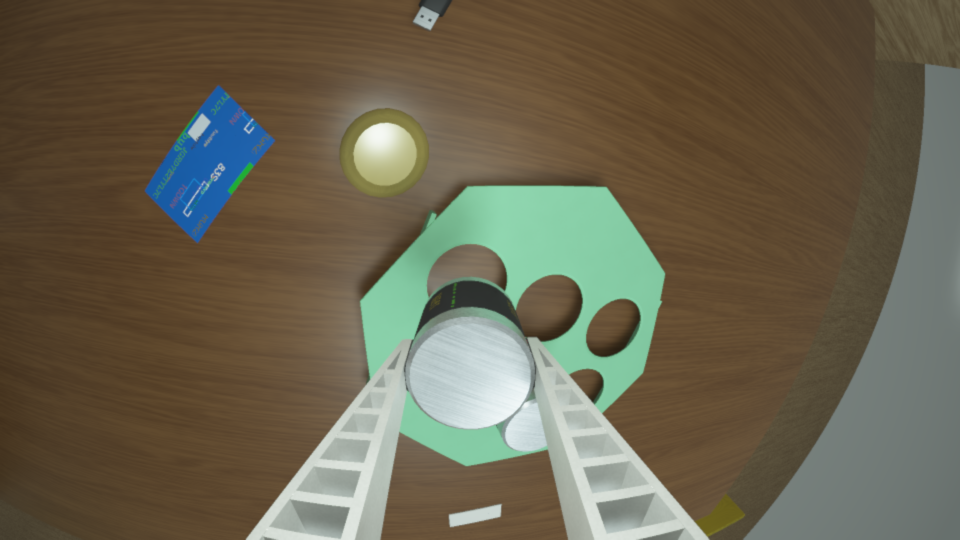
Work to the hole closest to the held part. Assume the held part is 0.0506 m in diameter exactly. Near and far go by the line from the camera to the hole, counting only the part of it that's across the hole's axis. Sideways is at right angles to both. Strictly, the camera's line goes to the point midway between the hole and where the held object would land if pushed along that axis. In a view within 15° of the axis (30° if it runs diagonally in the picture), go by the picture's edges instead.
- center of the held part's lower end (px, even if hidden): [469, 321]
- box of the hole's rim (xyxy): [426, 244, 507, 321]
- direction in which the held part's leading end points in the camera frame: [-0.03, -0.22, 0.97]
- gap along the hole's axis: 50.3 mm
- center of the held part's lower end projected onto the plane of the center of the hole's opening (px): [450, 286]
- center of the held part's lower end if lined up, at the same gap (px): [490, 318]
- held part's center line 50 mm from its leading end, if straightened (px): [497, 374]

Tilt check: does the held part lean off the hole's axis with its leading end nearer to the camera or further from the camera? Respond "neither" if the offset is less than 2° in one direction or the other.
further

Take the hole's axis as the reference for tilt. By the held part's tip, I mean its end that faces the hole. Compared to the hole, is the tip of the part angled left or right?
Right.

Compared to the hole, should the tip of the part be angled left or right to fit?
Left.
